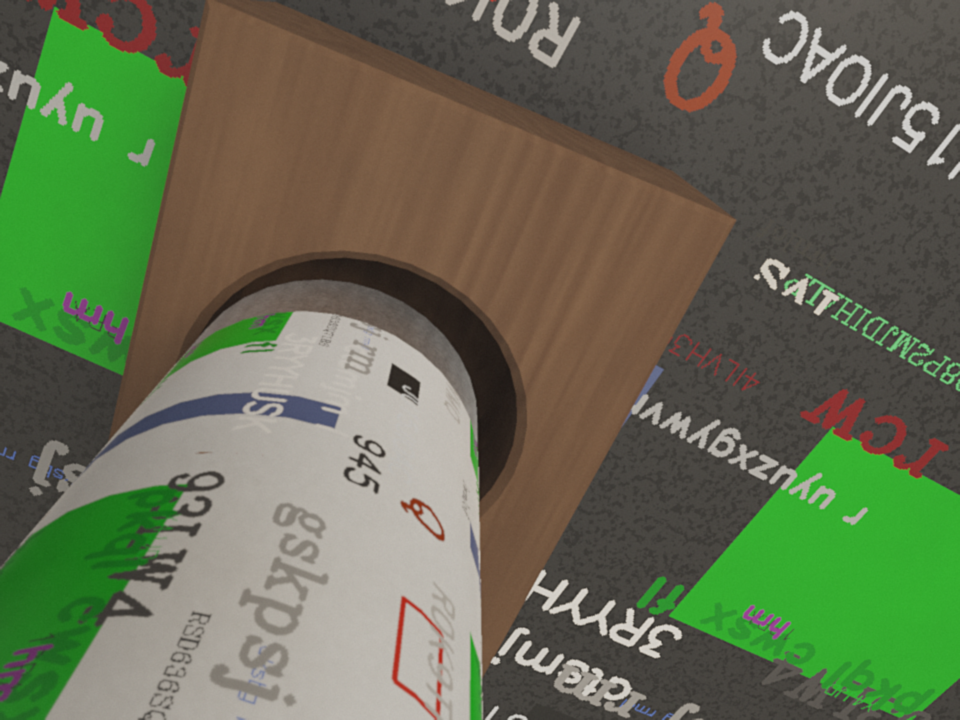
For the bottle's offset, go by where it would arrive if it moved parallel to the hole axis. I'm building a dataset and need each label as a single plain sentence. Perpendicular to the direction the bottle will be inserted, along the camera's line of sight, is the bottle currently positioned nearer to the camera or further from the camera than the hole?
It is positioned nearer to the camera.

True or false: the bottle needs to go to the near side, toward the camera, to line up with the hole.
False

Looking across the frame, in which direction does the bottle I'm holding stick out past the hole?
To the left.
